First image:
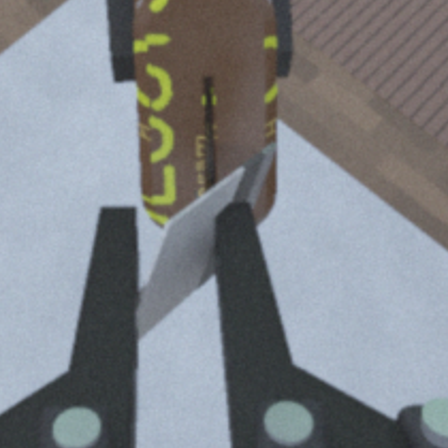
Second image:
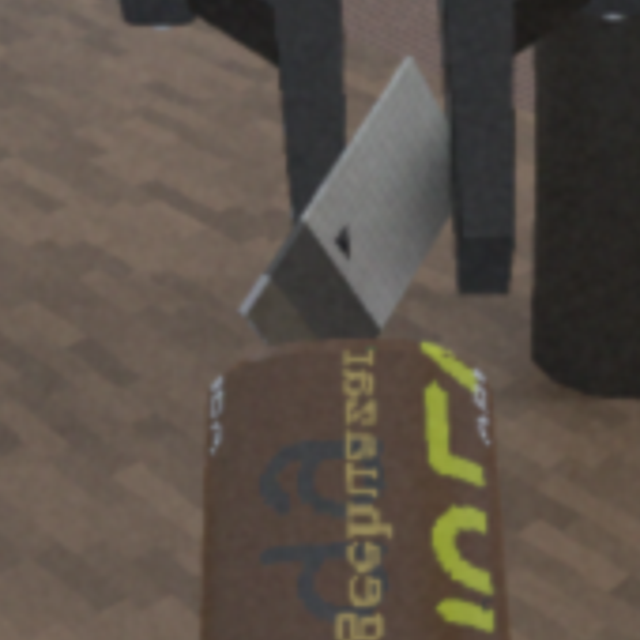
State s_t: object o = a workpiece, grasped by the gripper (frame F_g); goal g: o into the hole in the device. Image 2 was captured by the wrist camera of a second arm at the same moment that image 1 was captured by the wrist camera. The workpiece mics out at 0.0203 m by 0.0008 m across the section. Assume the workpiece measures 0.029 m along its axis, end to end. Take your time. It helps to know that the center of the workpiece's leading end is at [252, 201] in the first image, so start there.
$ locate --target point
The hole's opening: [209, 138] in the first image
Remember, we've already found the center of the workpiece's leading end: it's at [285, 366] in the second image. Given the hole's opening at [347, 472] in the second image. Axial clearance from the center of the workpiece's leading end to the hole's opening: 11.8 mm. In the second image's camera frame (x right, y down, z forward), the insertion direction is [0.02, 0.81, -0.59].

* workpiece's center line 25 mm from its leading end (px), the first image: [159, 277]
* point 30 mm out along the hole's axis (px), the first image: [222, 266]
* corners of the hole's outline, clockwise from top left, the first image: [203, 77], [213, 77], [215, 198], [206, 198]
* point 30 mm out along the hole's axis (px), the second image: [340, 176]
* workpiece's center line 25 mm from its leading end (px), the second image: [423, 149]
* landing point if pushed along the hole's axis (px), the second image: [285, 488]
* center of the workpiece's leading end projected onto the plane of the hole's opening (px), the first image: [245, 156]

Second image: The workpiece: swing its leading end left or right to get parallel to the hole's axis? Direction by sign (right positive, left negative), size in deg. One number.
+32

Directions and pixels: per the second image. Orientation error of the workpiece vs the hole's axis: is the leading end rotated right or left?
left

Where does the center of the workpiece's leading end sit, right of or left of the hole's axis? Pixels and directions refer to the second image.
left

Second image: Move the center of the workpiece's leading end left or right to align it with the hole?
right

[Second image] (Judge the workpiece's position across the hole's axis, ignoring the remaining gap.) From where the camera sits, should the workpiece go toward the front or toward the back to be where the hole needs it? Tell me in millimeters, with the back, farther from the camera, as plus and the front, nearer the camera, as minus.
-3.4 mm

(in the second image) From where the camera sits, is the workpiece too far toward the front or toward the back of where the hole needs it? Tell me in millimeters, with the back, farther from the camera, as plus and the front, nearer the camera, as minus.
+3.4 mm

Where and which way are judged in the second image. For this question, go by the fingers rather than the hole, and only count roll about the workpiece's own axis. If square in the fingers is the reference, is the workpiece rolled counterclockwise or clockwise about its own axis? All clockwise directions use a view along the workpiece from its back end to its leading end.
clockwise

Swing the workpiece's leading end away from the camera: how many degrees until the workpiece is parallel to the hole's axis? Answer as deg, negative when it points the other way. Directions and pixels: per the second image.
-11

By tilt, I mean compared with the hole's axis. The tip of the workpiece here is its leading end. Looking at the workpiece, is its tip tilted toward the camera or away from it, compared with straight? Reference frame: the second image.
away

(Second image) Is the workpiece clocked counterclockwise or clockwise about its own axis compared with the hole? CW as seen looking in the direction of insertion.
clockwise
